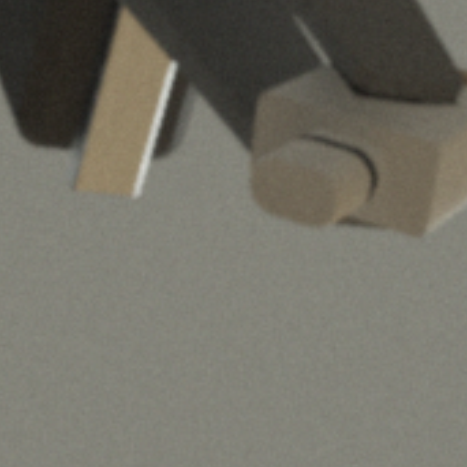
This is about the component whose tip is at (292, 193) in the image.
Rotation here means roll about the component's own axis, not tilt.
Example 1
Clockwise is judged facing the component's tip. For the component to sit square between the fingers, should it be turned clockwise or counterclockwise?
Clockwise
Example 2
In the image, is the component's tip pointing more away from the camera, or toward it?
Toward
